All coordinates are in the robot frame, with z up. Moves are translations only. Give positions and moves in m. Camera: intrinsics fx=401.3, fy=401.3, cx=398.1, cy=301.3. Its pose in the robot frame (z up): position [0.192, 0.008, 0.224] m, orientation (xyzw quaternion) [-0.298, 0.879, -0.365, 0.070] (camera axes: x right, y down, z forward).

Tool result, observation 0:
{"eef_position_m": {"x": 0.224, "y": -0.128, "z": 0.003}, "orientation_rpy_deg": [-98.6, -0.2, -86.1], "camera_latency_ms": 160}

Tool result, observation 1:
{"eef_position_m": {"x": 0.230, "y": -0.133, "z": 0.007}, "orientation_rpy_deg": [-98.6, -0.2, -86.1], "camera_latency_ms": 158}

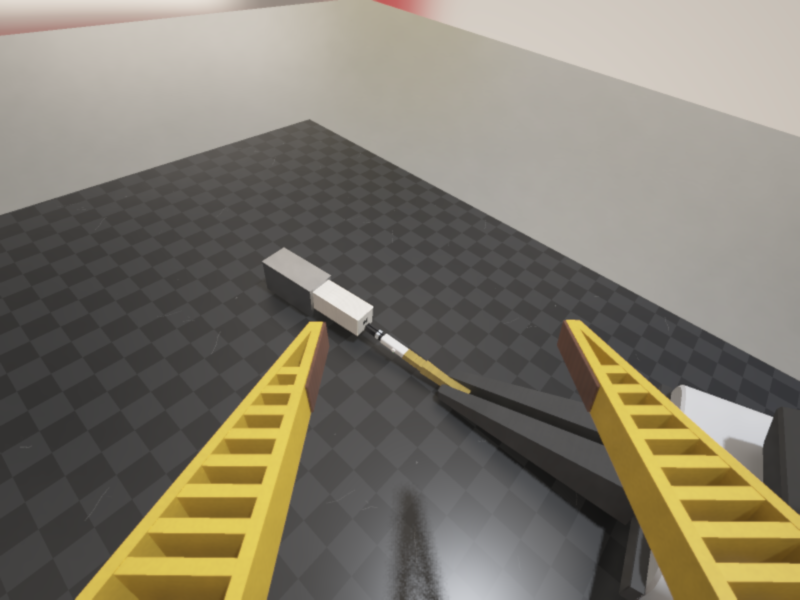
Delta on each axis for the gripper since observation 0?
{"x": 0.006, "y": -0.005, "z": 0.004}
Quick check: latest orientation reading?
[-98.6, -0.2, -86.1]
